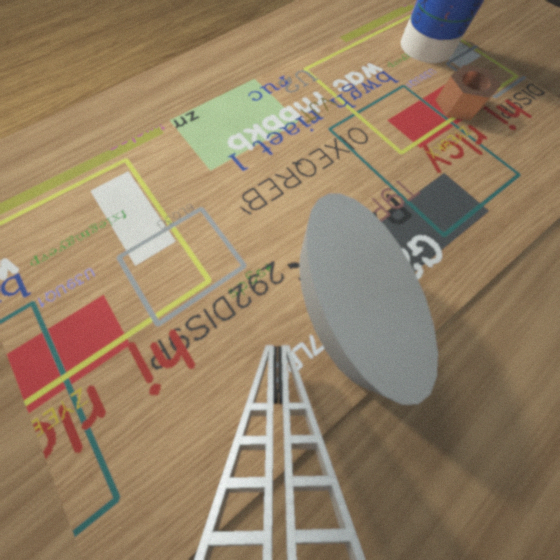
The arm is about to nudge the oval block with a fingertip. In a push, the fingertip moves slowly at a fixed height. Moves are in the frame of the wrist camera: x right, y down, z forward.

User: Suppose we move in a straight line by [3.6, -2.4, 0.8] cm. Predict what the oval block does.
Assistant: It slides along with almost no turn.

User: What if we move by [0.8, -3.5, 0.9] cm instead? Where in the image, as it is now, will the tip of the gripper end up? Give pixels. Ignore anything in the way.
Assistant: [293, 277]
